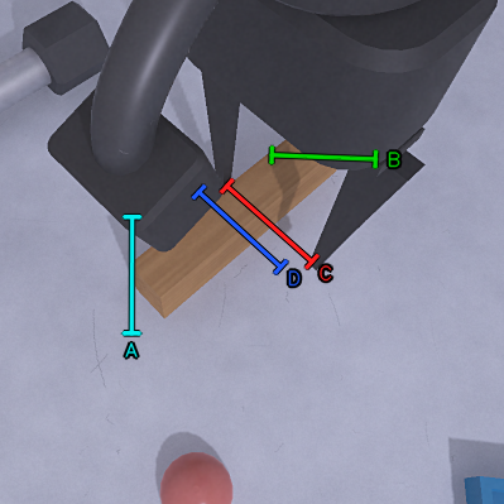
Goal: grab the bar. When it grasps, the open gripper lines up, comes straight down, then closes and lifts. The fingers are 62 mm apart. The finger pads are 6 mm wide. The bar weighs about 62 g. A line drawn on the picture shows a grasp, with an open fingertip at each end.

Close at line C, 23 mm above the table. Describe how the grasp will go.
It's held firmly, and lifts cleanly.
